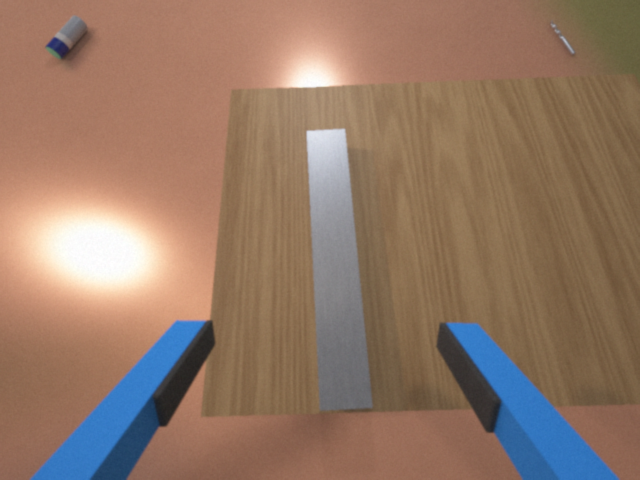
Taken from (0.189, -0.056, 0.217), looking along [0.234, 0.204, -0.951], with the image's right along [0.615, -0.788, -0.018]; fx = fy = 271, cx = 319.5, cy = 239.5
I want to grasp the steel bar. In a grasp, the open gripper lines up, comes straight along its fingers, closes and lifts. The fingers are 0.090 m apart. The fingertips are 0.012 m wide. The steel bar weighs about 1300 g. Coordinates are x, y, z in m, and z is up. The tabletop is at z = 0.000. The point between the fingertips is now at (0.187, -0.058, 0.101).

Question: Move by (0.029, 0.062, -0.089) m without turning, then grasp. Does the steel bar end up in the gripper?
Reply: No.

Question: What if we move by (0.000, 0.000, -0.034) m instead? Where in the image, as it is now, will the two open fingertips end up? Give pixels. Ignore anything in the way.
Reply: (239, 330) and (411, 332)

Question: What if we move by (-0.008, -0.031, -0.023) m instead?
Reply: (269, 388) and (468, 392)

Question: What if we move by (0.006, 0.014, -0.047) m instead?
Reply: (235, 306) and (389, 307)

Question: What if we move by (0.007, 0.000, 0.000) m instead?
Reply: (226, 317) and (446, 319)
